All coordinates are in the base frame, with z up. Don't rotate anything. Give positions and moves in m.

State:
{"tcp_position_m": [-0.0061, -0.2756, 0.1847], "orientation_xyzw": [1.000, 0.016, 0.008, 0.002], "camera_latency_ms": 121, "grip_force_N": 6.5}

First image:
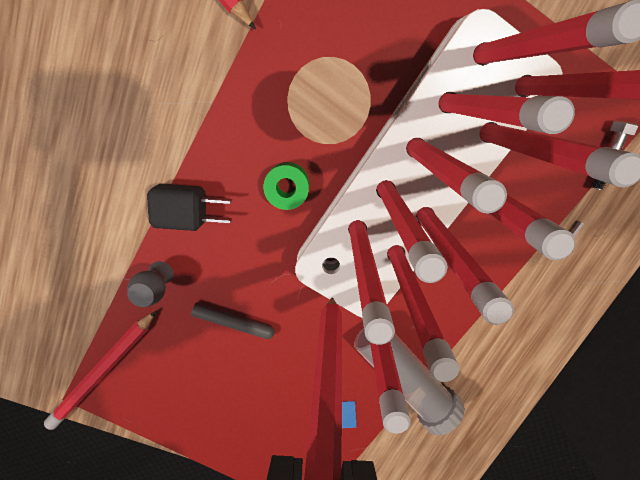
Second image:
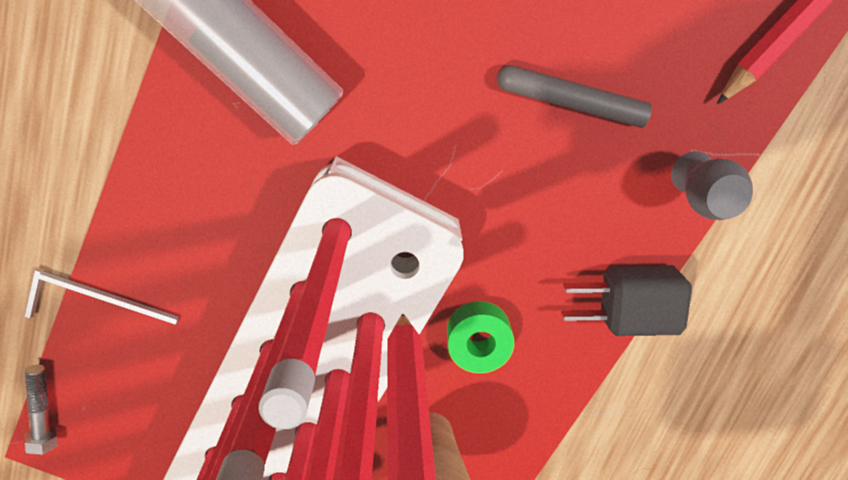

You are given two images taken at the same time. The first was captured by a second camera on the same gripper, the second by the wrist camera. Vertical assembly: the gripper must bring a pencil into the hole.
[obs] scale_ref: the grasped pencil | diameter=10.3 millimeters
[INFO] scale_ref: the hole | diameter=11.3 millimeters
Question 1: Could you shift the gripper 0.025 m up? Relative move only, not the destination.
[0.0000, 0.0000, 0.0250]
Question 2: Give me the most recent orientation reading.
[1.000, 0.016, 0.008, 0.002]
